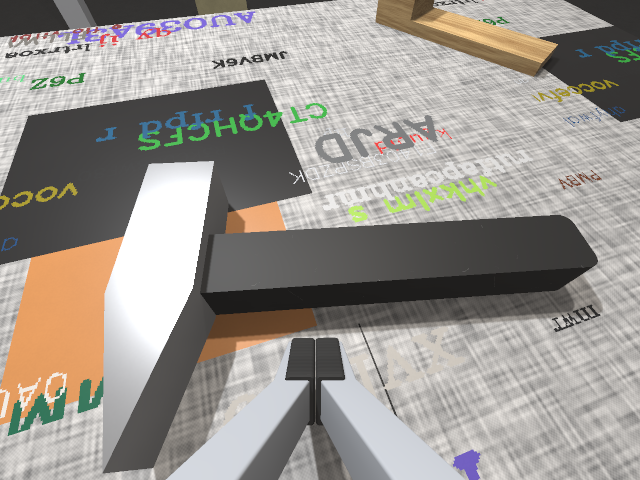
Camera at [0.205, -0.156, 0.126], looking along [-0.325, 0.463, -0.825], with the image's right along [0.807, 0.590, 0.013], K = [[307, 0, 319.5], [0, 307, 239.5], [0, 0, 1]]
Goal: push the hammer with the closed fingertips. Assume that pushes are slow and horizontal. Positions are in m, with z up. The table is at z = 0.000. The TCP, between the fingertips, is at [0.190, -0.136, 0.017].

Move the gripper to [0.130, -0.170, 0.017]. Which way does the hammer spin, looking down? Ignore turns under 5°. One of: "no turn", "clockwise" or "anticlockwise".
clockwise
